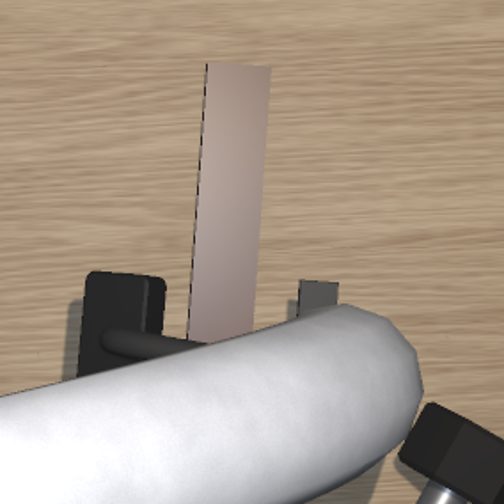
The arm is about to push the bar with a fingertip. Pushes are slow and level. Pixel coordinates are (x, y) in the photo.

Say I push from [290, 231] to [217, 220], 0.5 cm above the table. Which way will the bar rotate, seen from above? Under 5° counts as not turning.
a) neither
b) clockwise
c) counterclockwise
a
